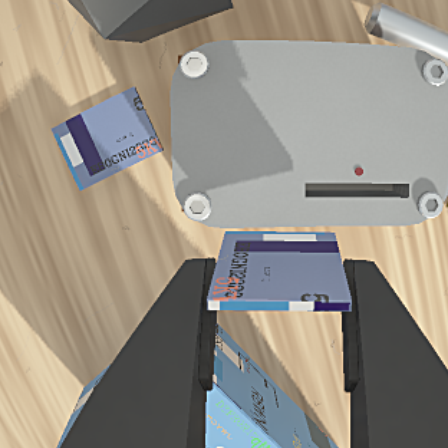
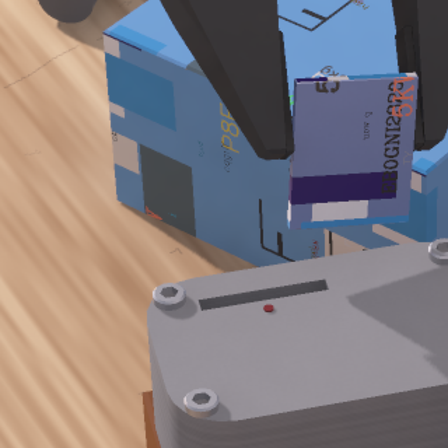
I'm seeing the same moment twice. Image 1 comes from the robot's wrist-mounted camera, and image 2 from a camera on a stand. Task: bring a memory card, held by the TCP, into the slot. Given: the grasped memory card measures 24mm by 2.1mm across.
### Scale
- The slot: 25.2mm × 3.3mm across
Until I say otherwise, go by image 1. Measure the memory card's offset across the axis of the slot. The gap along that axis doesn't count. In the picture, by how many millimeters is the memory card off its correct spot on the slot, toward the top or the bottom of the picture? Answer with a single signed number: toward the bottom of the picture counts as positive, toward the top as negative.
+9.1 mm

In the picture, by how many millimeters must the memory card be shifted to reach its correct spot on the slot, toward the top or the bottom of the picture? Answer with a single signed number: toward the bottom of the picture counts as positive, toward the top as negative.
-9.1 mm

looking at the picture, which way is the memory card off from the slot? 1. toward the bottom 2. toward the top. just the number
1

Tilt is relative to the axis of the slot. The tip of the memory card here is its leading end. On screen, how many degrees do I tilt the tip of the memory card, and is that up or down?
9°, down

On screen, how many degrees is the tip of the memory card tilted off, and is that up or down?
9°, up

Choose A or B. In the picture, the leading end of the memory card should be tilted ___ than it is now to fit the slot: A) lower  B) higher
A

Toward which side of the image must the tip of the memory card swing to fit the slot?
Left

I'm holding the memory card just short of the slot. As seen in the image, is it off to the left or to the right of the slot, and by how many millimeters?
To the left, 19.1 mm

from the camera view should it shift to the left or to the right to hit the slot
to the right
